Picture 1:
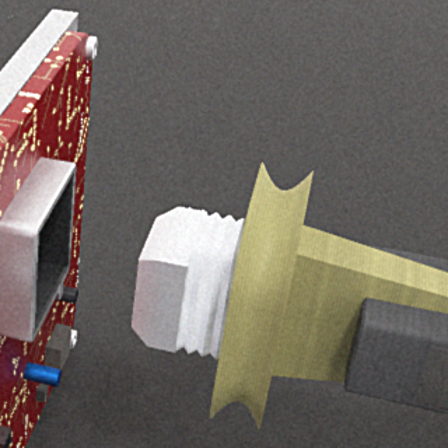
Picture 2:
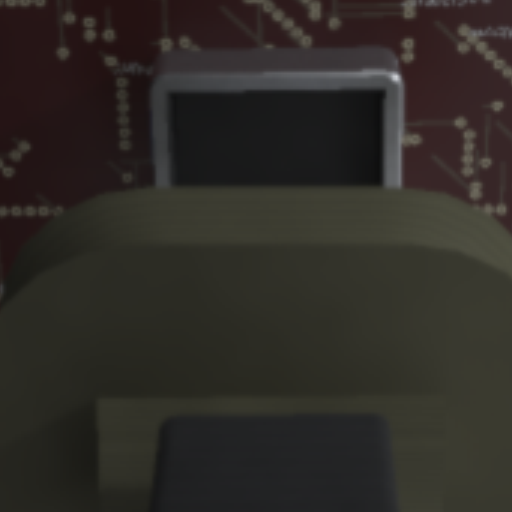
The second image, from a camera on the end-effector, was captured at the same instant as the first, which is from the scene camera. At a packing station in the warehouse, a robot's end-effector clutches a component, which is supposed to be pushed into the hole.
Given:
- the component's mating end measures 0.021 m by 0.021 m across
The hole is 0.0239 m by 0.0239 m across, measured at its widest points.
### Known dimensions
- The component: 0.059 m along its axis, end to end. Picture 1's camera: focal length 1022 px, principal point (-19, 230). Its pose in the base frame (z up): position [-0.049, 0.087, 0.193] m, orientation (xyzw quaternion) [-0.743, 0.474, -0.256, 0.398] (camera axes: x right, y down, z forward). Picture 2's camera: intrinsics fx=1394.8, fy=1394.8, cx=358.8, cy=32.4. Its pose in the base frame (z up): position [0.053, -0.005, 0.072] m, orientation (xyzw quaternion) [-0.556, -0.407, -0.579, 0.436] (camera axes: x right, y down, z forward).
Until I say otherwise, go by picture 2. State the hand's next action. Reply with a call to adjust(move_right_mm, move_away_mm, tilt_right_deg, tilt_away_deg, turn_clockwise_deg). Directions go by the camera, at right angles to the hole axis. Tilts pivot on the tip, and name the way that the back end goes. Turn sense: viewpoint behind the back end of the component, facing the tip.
adjust(0.3, 0.0, 0, 0, -1)
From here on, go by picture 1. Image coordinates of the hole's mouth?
(54, 251)
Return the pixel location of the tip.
(144, 271)
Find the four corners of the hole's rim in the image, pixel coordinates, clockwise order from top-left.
(73, 176), (67, 267), (35, 329), (39, 234)
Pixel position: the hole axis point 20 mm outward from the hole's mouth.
(147, 271)
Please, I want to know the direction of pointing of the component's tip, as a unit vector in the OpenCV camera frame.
[-0.94, -0.19, 0.29]
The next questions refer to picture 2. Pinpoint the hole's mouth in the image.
(277, 187)
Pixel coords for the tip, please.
(274, 274)
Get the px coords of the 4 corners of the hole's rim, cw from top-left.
(170, 96), (380, 93), (378, 273), (179, 278)
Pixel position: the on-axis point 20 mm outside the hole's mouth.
(277, 278)
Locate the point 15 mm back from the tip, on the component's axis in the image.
(274, 357)
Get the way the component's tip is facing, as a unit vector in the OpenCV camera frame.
[-0.05, -0.37, 0.93]
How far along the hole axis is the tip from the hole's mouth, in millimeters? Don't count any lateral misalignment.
19.2 mm
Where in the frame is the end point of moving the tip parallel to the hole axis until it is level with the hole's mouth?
(275, 187)
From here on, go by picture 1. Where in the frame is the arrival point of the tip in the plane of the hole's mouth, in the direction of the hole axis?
(54, 253)
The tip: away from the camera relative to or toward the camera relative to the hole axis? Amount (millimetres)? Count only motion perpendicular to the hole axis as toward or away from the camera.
0.2 mm away
